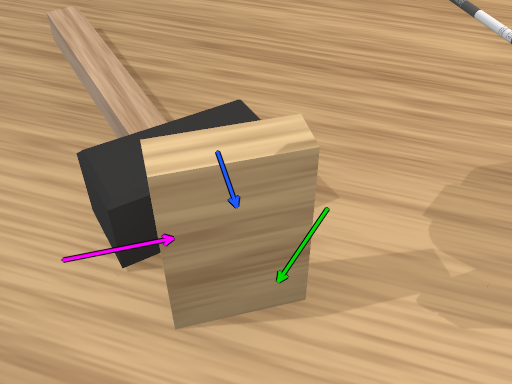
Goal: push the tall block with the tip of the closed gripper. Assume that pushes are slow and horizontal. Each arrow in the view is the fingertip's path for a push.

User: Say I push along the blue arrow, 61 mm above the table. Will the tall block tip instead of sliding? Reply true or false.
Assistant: true
